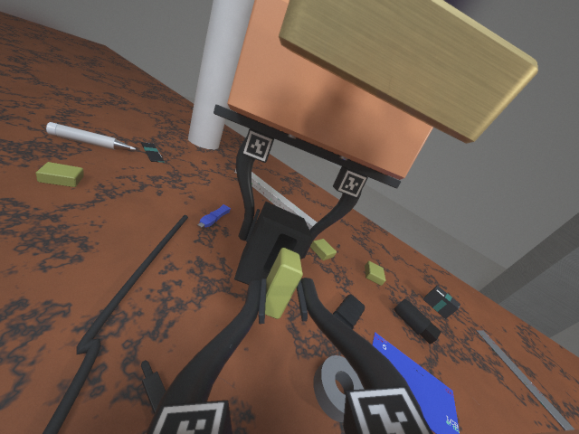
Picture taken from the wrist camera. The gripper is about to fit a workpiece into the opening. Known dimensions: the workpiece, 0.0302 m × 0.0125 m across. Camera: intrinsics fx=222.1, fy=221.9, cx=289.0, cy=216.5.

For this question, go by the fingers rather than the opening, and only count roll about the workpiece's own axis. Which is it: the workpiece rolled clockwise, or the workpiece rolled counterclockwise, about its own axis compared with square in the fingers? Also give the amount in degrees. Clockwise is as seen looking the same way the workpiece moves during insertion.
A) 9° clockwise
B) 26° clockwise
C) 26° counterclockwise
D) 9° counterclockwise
B

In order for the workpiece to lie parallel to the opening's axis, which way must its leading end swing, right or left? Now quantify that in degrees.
Left, 2°

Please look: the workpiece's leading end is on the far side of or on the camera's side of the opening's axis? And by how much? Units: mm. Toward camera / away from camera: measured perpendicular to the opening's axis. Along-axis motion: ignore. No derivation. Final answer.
Far side, 3 mm

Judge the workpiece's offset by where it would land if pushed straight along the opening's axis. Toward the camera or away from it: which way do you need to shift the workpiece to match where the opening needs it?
Toward

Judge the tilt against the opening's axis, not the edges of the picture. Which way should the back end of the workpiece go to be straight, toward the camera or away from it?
Away from the camera, by 4°.

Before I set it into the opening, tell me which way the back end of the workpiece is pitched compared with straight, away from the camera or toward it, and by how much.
Toward the camera by 4°

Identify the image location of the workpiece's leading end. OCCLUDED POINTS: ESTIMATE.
(281, 271)

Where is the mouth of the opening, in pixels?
(279, 255)

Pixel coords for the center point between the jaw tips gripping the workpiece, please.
(281, 281)

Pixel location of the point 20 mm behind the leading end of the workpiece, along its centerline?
(280, 288)

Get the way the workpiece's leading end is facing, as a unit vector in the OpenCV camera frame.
[-0.02, -0.22, 0.98]

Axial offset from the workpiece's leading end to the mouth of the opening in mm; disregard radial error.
15 mm

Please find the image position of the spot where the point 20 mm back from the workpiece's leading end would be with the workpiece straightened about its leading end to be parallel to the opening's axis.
(282, 290)

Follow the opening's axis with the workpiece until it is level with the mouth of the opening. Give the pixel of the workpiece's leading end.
(280, 259)
